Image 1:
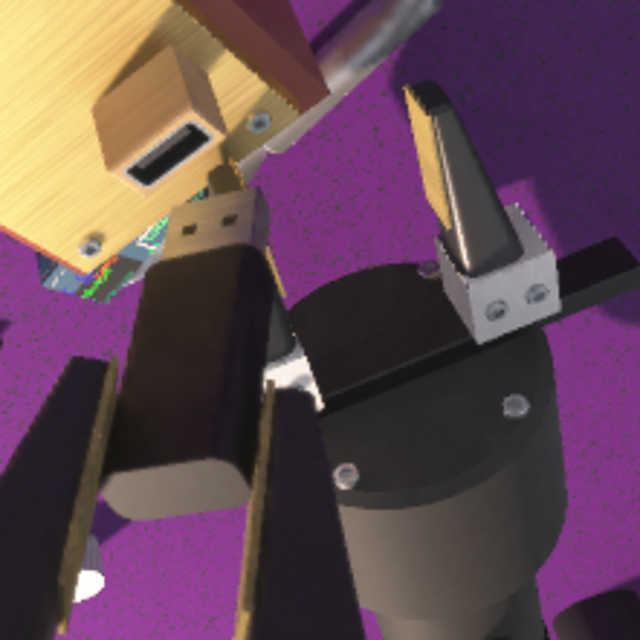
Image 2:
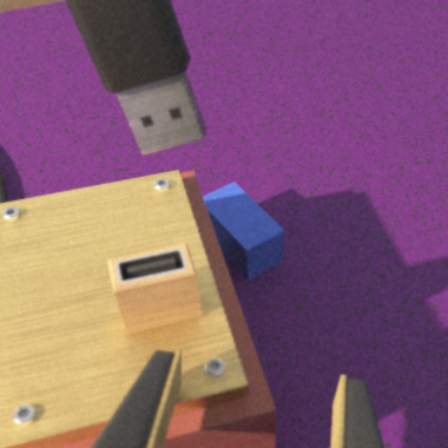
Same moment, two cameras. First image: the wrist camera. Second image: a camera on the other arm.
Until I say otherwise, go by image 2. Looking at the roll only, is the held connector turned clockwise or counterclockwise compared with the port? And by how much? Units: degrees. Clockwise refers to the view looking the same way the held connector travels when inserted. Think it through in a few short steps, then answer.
Across its leading end, its midline runs from [144, 150] to [206, 134]
Matched to the port, that would run from [144, 154] to [205, 130]
So it's rolled about 16° clockwise
=> clockwise, 16°
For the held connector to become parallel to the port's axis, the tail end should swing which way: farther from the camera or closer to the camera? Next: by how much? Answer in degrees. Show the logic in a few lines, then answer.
If it were straight, the held connector would be seen about 53° from end-on
It's seen about 70° from end-on
Its tail end leans 70 - 53 = 17° farther from the camera, so its leading end points closer to the camera
=> closer, 17°
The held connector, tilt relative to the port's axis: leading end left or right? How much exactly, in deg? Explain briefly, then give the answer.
Leading end at [175, 142]
20 mm back along its center line: [130, 28]
If it were straight, that would be at [159, 35]
The difference has a component of 27.1 px left
At about 6.35 px/mm, that's 27.1 / 6.35 = 4.3 mm
Its tail end leans asin(4.3 / 20) = 12° that way, so its leading end points right
=> right, 12°
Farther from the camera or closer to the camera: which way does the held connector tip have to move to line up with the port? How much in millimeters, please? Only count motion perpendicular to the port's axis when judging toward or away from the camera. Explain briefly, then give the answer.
Image 2: leading end at [175, 142], port at [151, 265]
Image 1: leading end at [221, 208], port at [168, 155]
Let g be the gap along the axis, d the offset away from image 2's camera, and s the offset to the right in image 2
s ≈ 8.6 mm
In image 2 it looks 20.9 mm out along the axis: 0.68 g + 0.73 d - 0.04 s = 20.9
In image 1 it looks 8.2 mm out along the axis: 0.71 g - 0.64 d - 0.29 s = 8.2
Solving: g = 22.4 mm, d = 8.2 mm
=> closer, 8.2 mm
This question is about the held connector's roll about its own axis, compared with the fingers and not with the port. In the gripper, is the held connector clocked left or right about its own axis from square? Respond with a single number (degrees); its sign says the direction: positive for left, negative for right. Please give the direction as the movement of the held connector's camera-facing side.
-28
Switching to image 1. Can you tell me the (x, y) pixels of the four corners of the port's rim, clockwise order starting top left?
[125, 171], [190, 121], [212, 138], [147, 187]
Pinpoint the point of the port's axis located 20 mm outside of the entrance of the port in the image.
[199, 257]
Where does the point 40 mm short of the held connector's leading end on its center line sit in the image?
[178, 467]
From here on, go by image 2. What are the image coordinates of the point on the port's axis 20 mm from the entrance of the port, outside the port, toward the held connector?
[134, 189]
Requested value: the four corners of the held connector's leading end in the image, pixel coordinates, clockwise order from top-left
[146, 145], [207, 129], [204, 139], [142, 155]
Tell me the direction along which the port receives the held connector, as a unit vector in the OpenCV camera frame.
[0.00, 0.60, 0.80]
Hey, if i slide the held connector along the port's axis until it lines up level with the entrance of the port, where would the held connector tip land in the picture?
[187, 230]
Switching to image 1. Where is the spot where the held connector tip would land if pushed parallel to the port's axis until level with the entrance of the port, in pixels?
[183, 91]
